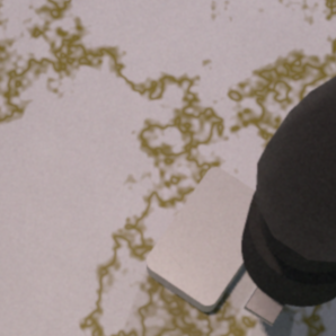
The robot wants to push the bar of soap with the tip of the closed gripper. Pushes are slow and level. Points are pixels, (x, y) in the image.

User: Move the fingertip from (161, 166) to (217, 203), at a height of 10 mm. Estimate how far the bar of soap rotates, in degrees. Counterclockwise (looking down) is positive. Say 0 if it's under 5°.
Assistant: -21
